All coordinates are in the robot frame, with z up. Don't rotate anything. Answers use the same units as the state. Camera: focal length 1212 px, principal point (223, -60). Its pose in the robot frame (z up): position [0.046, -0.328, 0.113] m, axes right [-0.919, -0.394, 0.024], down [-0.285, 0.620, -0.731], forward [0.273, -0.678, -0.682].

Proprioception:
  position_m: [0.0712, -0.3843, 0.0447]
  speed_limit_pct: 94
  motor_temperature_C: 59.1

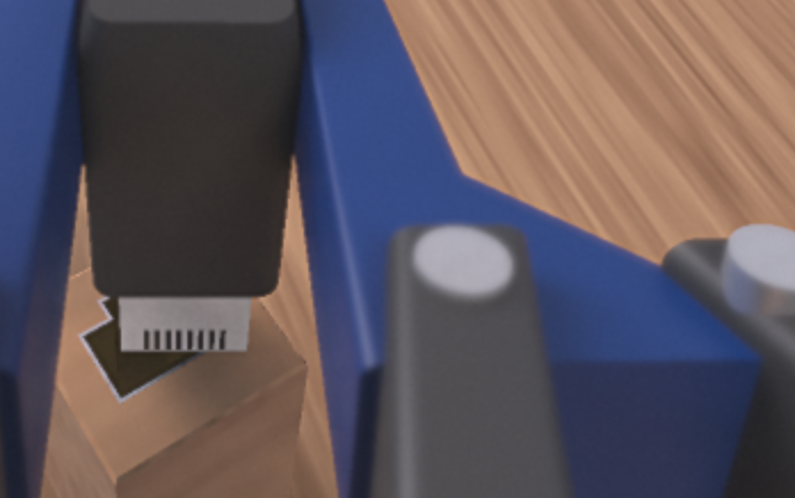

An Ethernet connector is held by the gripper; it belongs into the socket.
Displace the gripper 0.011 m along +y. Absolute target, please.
[0.0712, -0.3733, 0.0447]

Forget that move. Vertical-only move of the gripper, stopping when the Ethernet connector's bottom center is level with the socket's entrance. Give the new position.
[0.0712, -0.3843, 0.0429]
